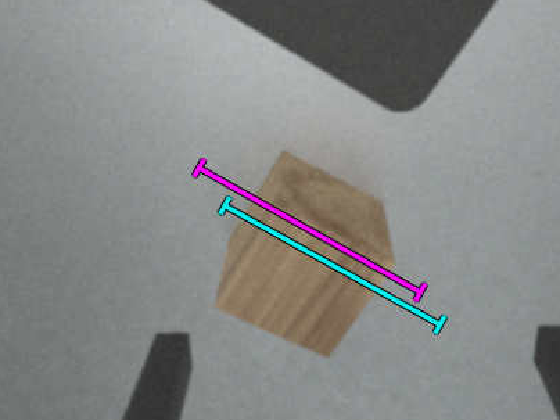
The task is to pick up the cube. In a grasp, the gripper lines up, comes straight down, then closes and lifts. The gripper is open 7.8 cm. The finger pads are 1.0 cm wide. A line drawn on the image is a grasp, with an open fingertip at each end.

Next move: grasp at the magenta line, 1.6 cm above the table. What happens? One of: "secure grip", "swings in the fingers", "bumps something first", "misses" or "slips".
secure grip
